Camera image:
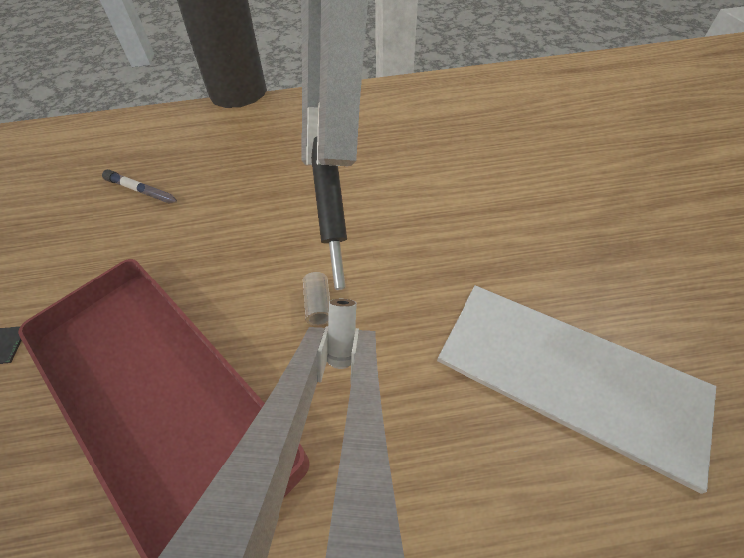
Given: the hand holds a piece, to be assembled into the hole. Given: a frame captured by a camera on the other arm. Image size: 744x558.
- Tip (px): (340, 290)
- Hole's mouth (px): (342, 302)
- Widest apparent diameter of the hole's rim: 12 px
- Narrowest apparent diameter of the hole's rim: 4 px
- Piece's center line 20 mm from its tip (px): (333, 234)
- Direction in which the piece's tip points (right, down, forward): [0.13, 0.98, -0.13]
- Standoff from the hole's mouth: 6 mm
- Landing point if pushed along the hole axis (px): (339, 305)

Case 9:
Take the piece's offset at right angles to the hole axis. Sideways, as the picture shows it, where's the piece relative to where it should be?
Too far left

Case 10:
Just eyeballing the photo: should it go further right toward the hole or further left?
It should go further right.

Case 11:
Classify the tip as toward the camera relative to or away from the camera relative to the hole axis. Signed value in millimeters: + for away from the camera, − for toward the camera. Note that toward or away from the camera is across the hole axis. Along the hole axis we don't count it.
-3

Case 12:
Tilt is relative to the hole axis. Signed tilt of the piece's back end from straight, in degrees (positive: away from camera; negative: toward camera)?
+19°

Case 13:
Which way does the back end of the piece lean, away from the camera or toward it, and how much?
Away from the camera, 19 degrees.

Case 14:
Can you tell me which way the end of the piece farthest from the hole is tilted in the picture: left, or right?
Left
